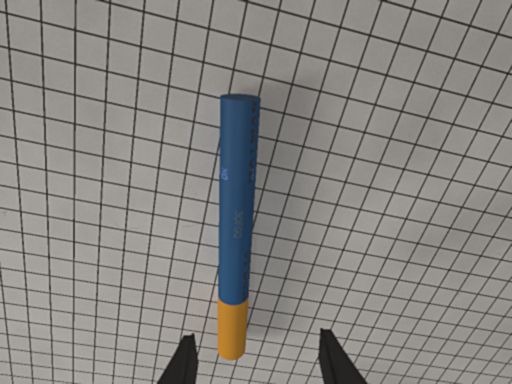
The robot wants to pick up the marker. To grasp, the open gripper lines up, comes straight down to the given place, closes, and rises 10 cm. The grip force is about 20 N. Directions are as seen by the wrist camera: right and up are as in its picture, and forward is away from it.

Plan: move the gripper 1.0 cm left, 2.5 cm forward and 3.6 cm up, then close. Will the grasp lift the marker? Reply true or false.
false
